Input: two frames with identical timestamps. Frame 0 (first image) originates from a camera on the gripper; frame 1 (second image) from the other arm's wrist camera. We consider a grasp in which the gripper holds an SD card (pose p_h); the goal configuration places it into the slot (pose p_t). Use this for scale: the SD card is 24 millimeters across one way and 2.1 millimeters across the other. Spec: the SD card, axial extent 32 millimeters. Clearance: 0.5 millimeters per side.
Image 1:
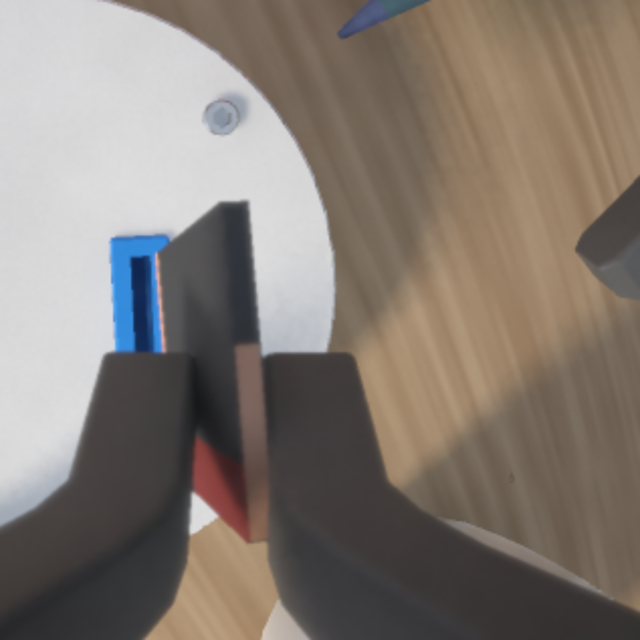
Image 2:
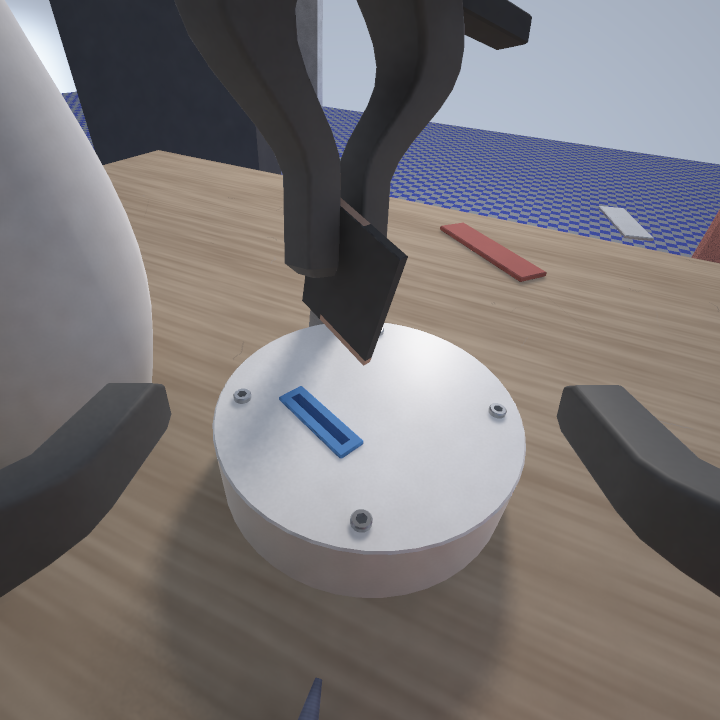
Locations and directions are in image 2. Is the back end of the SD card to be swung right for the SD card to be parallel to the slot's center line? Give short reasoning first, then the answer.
Leading end at (334, 330)
30 mm back along its center line: (358, 228)
If it were straight, that would be at (338, 207)
The difference has a component of 19.2 px right
At about 5.16 px/mm, that's 19.2 / 5.16 = 3.7 mm
Its back end leans asin(3.7 / 30) = 7° that way, so its leading end points left
=> No

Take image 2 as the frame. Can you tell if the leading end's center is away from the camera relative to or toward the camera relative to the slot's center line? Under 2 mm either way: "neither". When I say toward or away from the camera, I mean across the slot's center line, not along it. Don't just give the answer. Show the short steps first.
Image 2: leading end at (334, 330), slot at (319, 417)
Image 1: leading end at (172, 362), slot at (143, 334)
Let g be the gap along the axis, d the offset away from image 2's camera, and s the offset to the right in image 2
s ≈ 3.8 mm
In image 2 it looks 20.9 mm out along the axis: 0.68 g + 0.73 d - 0.02 s = 20.9
In image 1 it looks 2.1 mm across the axis (right is positive): -0.81 d - 0.59 s = 2.1
Solving: g = 36.6 mm, d = -5.4 mm
=> Toward

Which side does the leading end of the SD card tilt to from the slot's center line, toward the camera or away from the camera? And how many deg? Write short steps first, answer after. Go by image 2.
If it were straight, the SD card would be seen about 55° from end-on
It's seen about 41° from end-on
Its back end leans 55 - 41 = 14° toward the camera, so its leading end points away from the camera
=> Away, 14°

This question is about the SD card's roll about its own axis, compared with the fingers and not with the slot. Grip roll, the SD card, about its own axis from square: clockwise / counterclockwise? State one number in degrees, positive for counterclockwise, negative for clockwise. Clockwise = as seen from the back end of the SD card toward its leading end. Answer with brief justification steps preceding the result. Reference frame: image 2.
Across its leading end, its midline runs from (305, 299) to (366, 364)
Square in the fingers, that would run from (308, 298) to (363, 366)
So it's rolled about 5° counterclockwise
=> +5

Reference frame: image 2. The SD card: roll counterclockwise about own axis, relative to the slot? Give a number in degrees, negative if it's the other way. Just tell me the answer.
0
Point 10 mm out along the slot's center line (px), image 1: (149, 352)
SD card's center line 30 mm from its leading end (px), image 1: (242, 372)
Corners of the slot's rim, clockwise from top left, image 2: (291, 397), (299, 393), (350, 439), (342, 445)
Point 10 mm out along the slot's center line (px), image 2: (319, 393)
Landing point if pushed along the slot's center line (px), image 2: (331, 430)
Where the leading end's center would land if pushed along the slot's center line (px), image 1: (144, 294)
